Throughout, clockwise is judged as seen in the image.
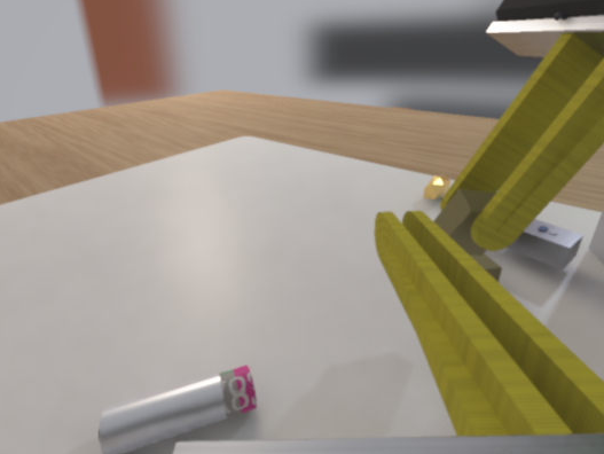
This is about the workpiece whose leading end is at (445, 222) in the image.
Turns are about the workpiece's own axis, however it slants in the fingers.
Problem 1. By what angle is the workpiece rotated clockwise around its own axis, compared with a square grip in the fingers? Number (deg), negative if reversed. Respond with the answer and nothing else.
22.8
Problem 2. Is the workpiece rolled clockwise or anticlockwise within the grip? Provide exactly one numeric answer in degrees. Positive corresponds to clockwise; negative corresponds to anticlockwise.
22.8
